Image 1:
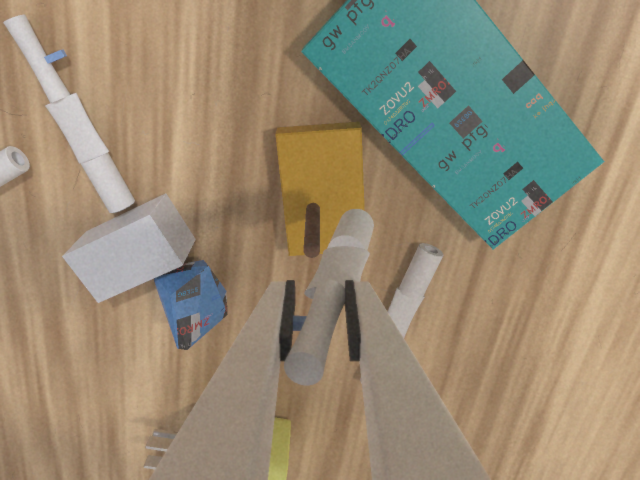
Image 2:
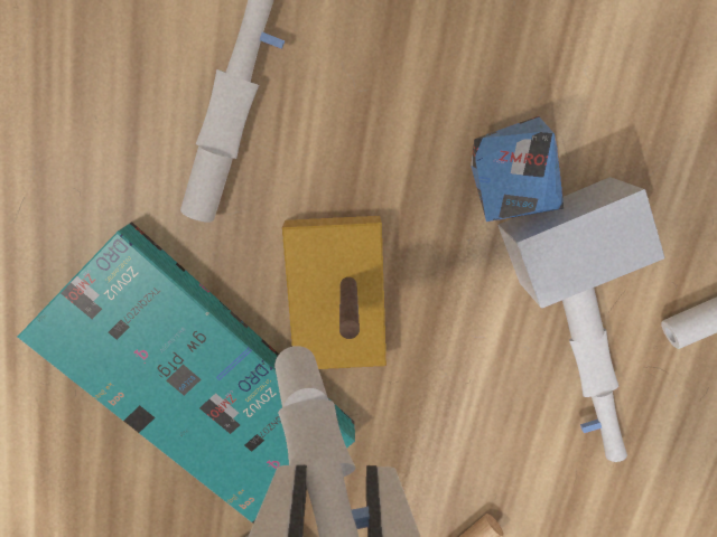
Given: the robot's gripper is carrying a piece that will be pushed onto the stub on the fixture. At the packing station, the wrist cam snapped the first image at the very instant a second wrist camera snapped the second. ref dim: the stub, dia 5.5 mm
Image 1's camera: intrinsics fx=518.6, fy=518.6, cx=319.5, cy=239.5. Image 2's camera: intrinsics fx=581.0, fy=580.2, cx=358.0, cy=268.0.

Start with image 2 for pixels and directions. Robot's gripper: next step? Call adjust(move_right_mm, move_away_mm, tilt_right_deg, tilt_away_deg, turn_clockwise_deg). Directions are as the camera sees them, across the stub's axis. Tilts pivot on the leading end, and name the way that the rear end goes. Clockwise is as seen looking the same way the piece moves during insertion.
adjust(13.8, -10.7, -12, -1, 0)
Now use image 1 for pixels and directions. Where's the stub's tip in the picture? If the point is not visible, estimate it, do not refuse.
[311, 250]
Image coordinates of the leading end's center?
[356, 224]
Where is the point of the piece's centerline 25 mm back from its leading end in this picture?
[344, 257]
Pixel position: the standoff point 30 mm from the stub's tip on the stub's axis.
[310, 298]
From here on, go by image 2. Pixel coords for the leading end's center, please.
[295, 363]
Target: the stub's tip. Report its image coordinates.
[349, 329]
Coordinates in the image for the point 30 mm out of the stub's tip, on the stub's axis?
[350, 385]
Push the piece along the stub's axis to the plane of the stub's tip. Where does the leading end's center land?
[295, 361]
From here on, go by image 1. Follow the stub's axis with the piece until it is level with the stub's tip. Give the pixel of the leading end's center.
[356, 223]
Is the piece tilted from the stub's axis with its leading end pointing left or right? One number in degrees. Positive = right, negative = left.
11
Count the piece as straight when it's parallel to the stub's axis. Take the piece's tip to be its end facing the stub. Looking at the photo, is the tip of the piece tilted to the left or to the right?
To the right.
